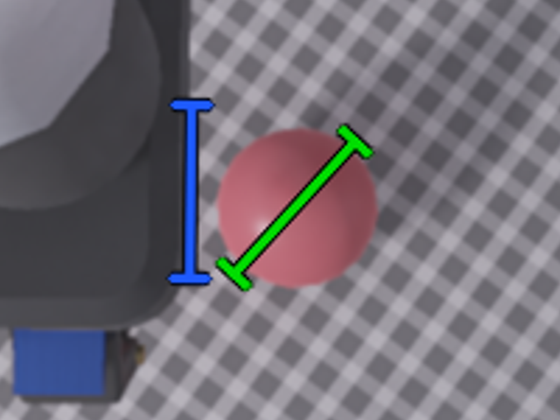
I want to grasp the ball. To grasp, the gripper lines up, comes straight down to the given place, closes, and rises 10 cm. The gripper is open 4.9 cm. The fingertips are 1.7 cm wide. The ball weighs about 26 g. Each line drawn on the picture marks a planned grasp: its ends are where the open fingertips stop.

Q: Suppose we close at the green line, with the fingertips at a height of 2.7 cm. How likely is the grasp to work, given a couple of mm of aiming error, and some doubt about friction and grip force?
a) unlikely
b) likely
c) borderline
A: b
